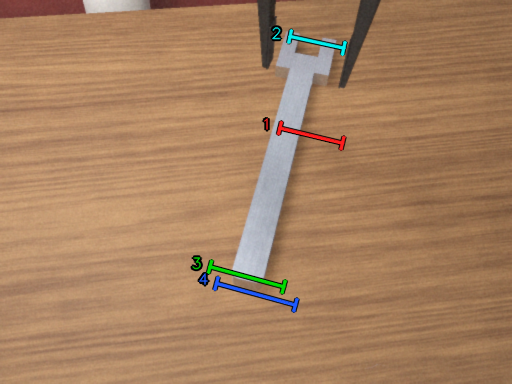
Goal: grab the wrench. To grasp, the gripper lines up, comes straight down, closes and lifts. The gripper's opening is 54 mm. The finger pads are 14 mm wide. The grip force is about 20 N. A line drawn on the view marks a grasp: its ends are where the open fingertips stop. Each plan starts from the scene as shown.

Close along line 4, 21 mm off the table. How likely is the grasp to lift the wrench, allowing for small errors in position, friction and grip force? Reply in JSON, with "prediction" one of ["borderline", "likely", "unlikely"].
{"prediction": "unlikely"}

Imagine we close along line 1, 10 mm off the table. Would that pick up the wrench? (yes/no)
no
